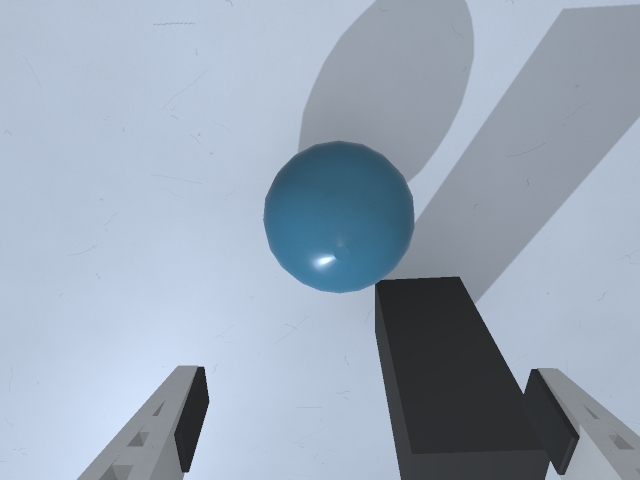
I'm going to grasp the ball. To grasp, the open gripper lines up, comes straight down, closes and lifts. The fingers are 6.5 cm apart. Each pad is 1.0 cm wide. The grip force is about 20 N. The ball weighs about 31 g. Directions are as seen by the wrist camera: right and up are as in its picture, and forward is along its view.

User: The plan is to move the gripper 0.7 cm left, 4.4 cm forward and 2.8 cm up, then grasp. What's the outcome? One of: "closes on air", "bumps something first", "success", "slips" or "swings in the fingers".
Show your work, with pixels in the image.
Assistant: Open fingertips: (221, 243) and (433, 245)
Their height above the table: 2.8 cm
Way in: clear.
The fingers overlap it by 1.8 cm from their tips.
Width at the pads: 4.3 cm
Once gripped, the pads press on it about 15° from head-on.
Weight: about 31 g
Center of mass: (338, 217), 0.7 cm horizontally from the middle of where it's gripped
The pads can hold that.
Answer: success
